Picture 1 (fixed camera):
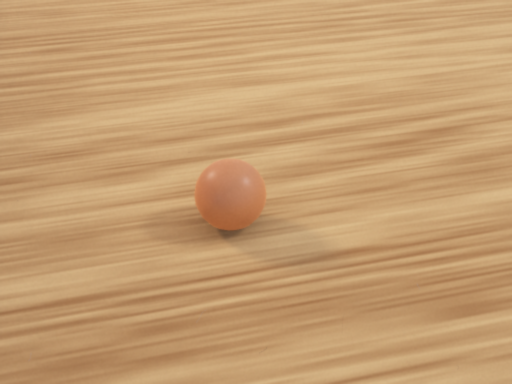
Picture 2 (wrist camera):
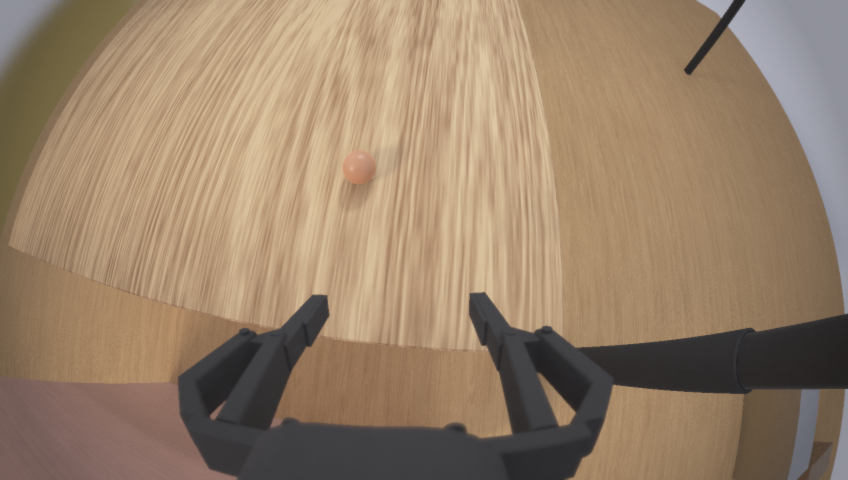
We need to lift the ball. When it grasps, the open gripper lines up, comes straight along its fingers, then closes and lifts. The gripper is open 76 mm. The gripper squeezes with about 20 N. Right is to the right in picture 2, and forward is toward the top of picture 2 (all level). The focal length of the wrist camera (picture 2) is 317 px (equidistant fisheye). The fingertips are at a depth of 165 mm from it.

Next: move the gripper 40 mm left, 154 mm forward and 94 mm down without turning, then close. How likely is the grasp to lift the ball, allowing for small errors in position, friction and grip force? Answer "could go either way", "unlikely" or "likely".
likely
